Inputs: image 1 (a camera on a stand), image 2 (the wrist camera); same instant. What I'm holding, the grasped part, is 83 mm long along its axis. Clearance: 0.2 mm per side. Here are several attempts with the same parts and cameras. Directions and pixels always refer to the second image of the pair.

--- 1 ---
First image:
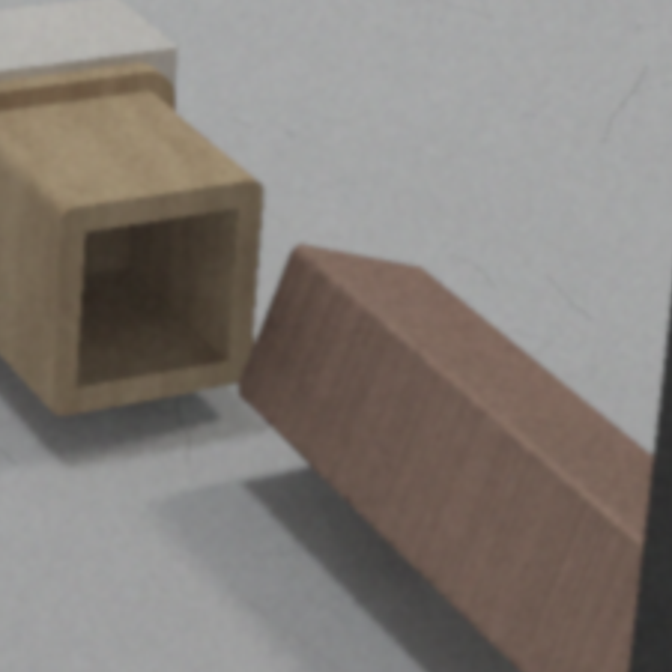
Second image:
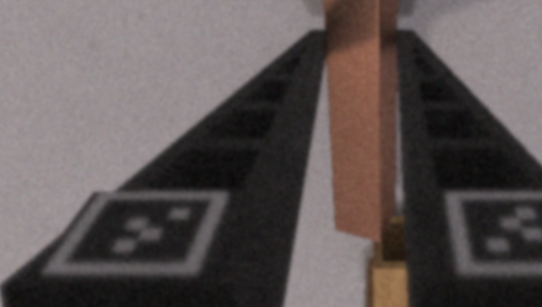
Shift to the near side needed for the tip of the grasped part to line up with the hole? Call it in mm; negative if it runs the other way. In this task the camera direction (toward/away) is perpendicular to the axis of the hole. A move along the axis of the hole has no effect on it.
0.7

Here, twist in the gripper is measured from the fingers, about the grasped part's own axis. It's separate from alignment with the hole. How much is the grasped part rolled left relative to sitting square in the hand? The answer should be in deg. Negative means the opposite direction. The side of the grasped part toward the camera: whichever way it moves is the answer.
19

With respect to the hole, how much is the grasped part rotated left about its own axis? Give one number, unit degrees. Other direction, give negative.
19

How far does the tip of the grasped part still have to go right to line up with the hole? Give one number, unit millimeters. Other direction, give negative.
12.4

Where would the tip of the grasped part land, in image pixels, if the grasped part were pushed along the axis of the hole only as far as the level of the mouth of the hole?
(366, 239)

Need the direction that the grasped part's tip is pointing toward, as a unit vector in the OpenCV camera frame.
[0.00, 0.86, 0.51]

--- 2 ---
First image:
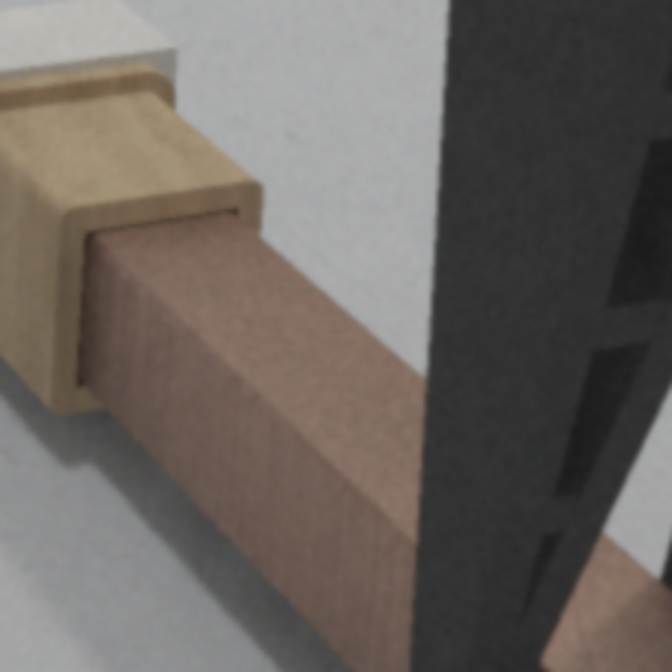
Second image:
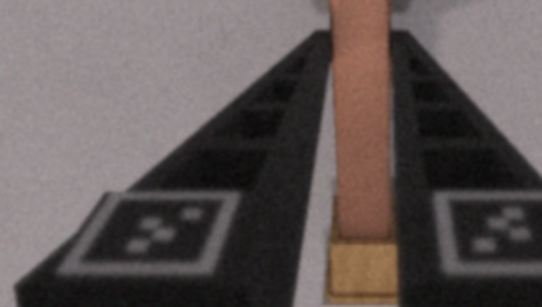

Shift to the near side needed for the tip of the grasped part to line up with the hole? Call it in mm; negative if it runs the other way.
0.0

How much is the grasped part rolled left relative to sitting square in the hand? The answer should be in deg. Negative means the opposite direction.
0

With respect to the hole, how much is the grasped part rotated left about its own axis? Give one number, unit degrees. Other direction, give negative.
0

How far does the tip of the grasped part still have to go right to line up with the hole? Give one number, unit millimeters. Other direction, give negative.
0.0

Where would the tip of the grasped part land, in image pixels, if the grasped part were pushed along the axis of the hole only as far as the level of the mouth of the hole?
(365, 218)

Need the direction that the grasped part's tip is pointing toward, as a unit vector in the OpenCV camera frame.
[0.00, 0.86, 0.51]

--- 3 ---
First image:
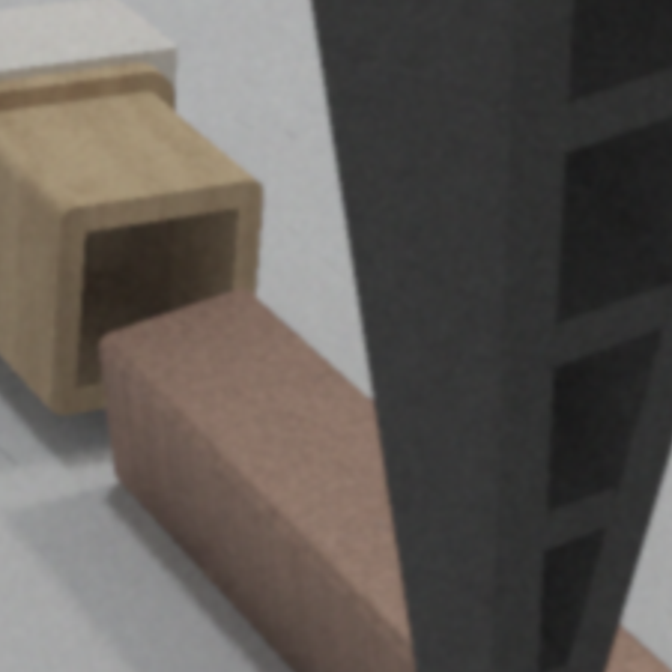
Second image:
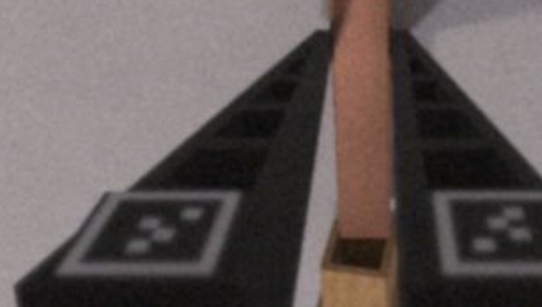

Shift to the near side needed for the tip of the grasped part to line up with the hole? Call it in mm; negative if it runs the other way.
4.6

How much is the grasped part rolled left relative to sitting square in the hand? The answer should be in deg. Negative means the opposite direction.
0

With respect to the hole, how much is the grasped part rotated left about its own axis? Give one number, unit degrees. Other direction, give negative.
-10

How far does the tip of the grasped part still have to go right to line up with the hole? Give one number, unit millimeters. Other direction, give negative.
-1.8

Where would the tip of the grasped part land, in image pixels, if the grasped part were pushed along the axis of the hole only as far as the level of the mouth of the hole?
(365, 234)

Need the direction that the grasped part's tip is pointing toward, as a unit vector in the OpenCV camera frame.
[0.00, 0.86, 0.51]

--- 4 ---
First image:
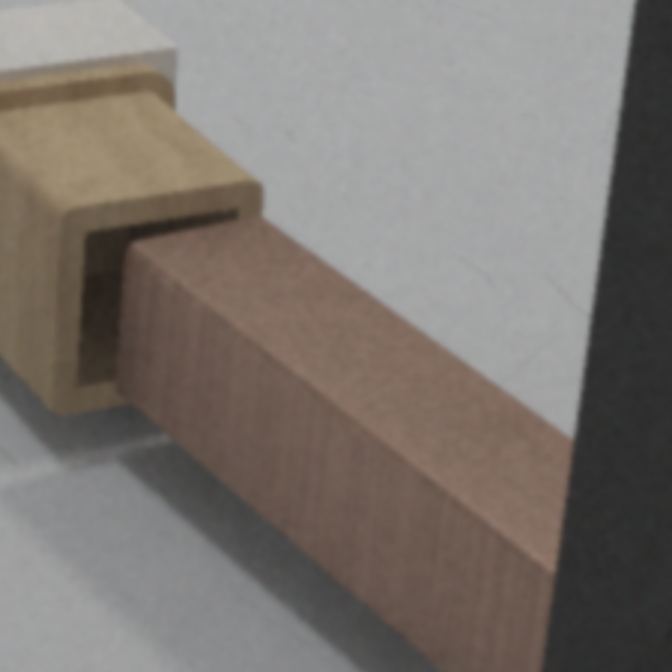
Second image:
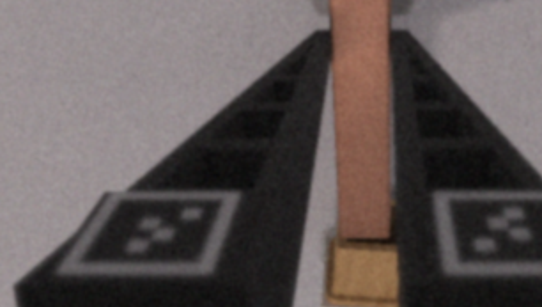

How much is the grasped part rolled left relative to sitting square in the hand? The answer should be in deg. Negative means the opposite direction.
0

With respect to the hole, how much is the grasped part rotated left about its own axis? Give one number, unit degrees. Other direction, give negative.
0

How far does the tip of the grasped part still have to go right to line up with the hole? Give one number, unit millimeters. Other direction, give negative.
2.3

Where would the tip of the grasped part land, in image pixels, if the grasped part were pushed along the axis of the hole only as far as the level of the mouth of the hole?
(364, 222)

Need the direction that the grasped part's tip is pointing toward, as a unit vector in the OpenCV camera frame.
[0.00, 0.86, 0.51]
